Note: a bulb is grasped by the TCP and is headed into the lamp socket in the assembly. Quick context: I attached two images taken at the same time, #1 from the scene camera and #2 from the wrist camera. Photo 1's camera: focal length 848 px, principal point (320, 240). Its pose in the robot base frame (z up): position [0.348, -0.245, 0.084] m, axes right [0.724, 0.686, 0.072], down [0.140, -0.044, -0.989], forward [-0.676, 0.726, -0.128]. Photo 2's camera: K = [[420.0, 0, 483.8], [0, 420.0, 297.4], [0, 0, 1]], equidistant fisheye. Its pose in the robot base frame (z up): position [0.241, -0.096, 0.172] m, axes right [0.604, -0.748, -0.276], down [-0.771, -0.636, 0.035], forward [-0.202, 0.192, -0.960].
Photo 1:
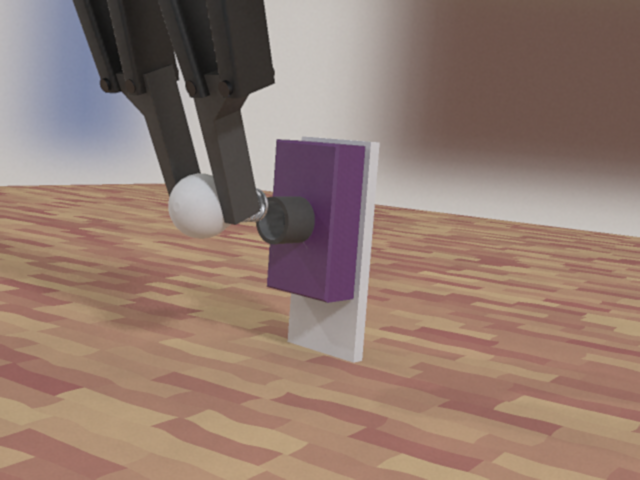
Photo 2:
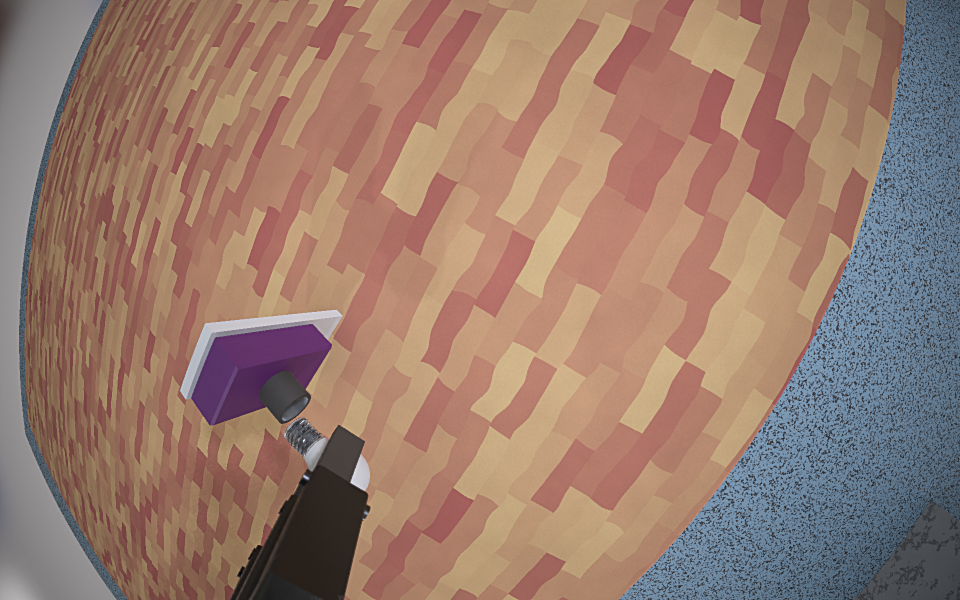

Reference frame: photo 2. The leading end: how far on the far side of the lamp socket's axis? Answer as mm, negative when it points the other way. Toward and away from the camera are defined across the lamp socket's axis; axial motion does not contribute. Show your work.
Photo 2: leading end at (294, 427), lamp socket at (295, 409)
Photo 1: leading end at (256, 204), lamp socket at (271, 220)
Let g be the gap along the axis, d the offset away from photo 2's camera, and s the offset to the right in photo 2
s ≈ -5.0 mm
In photo 2 it looks 4.8 mm out along the axis: 0.95 g + 0.33 d + 0.01 s = 4.8
In photo 1 it looks -5.7 mm across the axis (down is positive): 0.63 d + 0.78 s = -5.7
Solving: g = 6.1 mm, d = -2.9 mm
=> -2.9

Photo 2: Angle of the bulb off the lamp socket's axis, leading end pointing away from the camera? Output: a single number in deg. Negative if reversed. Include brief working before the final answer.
Leading end at (294, 427)
10 mm back along its center line: (312, 445)
If it were straight, that would be at (311, 446)
The difference has a component of 0.2 px closer to the camera
At about 0.66 px/mm, that's 0.2 / 0.66 = 0.3 mm
Its rear end leans asin(0.3 / 10) = 2° that way, so its leading end points farther from the camera
=> 2
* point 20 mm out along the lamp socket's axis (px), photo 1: (228, 222)
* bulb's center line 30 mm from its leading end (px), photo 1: (190, 206)
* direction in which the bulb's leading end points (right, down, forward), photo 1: [0.65, -0.05, 0.76]
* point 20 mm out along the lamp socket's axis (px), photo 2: (328, 446)
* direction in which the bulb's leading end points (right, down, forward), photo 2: [-0.78, -0.59, 0.20]
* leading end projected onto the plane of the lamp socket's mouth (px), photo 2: (284, 415)
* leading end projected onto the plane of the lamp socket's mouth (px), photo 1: (269, 204)
